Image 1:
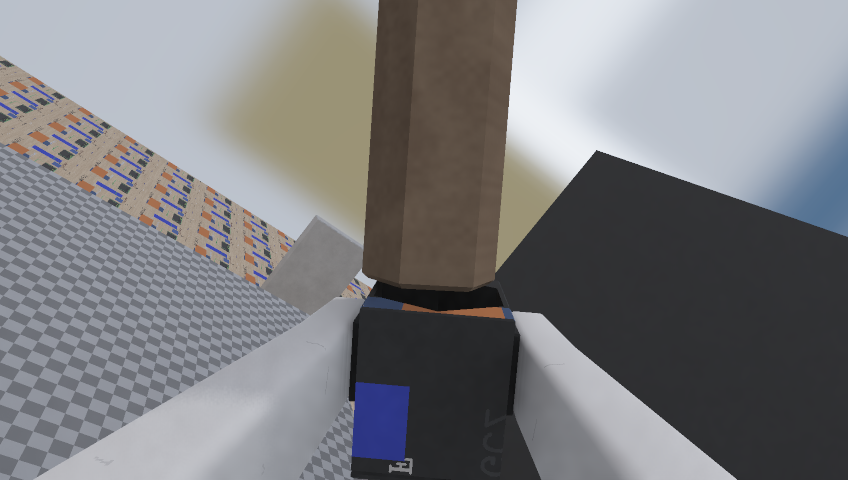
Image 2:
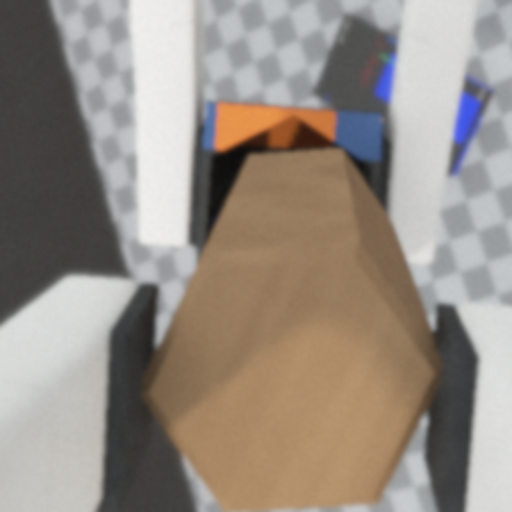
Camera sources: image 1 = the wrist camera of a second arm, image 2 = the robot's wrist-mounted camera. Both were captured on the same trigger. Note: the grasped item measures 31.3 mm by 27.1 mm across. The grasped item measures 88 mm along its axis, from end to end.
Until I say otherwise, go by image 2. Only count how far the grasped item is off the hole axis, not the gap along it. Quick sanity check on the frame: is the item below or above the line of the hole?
Below
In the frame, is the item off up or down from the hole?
down
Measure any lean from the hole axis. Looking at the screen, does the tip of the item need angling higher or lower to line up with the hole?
Lower
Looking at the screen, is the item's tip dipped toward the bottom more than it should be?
No
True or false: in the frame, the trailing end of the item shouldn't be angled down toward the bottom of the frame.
True
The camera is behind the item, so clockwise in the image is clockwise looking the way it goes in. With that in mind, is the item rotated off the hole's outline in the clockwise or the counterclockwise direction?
It's rotated off in the clockwise direction.
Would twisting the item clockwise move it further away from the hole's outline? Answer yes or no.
Yes
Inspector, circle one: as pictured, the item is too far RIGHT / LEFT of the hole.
Right
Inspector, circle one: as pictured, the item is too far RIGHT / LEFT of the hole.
Right
